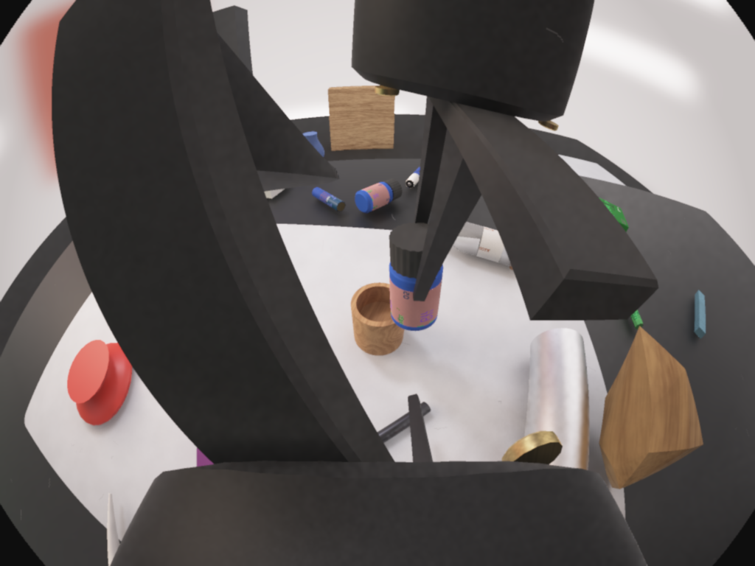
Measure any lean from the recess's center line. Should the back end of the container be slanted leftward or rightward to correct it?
It should be slanted rightward.
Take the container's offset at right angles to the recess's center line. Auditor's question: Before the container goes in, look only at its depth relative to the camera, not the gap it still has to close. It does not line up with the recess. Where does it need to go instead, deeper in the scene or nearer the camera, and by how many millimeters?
Deeper in the scene, 9 mm
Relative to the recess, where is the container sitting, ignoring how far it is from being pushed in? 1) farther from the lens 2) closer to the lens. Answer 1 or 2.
2
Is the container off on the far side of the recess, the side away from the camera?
No
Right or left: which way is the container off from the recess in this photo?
It's off to the right.
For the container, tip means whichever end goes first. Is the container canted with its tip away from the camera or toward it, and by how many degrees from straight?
Tip toward the camera, 5°
